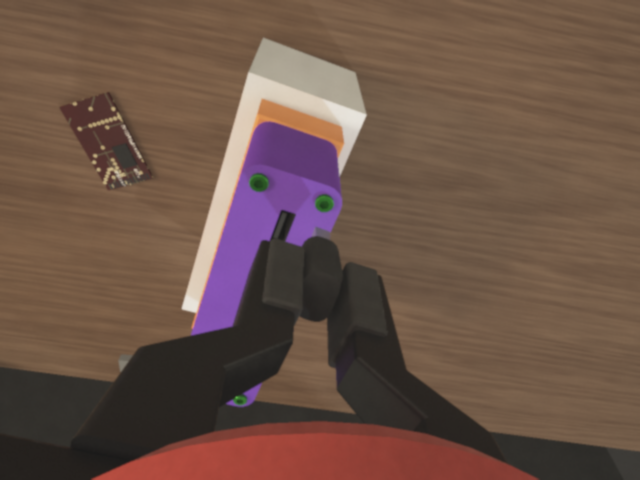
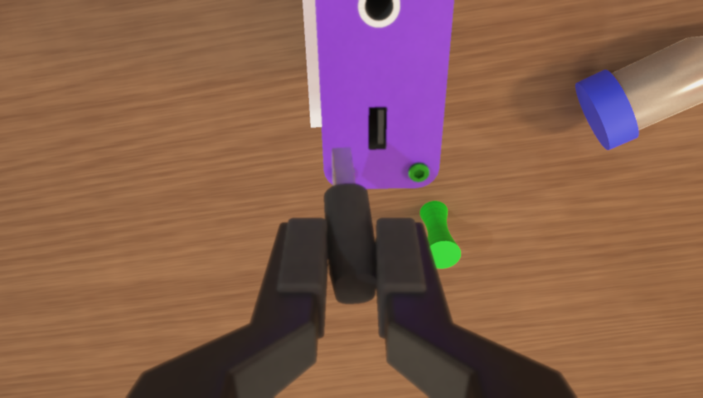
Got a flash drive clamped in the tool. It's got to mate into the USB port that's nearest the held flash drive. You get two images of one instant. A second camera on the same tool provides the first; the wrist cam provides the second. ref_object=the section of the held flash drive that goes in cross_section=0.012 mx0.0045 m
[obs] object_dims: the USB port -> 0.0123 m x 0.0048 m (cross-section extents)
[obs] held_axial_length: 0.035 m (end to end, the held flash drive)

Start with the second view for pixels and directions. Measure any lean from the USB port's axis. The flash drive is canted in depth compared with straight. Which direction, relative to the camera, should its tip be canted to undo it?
Away from the camera

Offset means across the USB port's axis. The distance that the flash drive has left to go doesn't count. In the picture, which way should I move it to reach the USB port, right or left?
right

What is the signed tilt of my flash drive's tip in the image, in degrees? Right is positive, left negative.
-4.9°

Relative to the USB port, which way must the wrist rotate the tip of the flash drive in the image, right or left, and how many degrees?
Right, 4.9 degrees

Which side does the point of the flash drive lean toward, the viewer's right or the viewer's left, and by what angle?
The viewer's left, 4.9°

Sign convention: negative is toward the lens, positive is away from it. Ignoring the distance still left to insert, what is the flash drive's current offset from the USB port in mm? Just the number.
3.7
